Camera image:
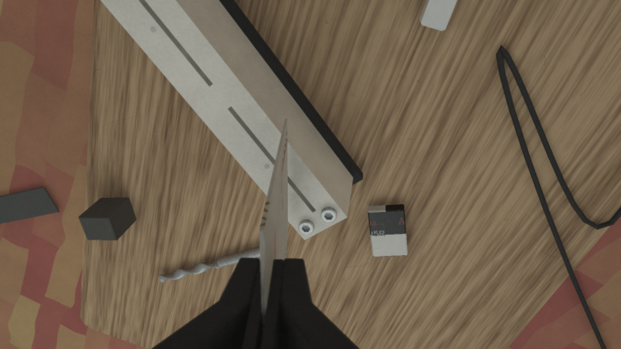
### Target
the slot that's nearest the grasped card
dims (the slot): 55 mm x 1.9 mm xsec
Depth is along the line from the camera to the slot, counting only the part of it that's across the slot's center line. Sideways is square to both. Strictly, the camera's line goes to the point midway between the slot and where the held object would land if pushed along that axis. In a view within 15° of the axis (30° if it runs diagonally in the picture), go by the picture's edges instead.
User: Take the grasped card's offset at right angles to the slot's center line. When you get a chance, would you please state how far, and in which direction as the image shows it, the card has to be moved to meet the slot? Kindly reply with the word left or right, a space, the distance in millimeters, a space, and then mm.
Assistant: left 8.5 mm

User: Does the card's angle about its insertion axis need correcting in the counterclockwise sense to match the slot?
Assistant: Yes.

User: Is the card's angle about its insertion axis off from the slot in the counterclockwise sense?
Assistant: No.

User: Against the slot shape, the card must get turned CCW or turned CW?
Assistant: CCW

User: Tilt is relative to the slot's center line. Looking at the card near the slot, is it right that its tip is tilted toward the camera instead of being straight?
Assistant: No

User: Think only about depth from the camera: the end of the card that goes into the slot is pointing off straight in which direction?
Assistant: Away from the camera

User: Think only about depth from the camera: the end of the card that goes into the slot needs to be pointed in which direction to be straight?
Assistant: Toward the camera

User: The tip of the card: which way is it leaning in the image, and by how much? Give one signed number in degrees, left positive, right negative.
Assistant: 6°

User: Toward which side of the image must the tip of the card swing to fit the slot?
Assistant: Right

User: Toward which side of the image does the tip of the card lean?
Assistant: Left

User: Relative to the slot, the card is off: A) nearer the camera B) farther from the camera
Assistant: B

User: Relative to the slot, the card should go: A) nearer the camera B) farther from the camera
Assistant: A

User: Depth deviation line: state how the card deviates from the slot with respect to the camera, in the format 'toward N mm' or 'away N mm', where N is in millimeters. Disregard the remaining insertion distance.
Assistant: away 4.0 mm
